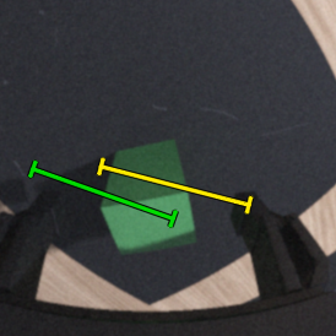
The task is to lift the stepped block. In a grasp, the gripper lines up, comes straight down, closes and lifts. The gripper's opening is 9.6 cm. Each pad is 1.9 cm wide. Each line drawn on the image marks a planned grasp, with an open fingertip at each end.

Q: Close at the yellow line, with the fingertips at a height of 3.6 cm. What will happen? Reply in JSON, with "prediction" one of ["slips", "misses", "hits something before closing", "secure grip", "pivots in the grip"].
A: {"prediction": "secure grip"}
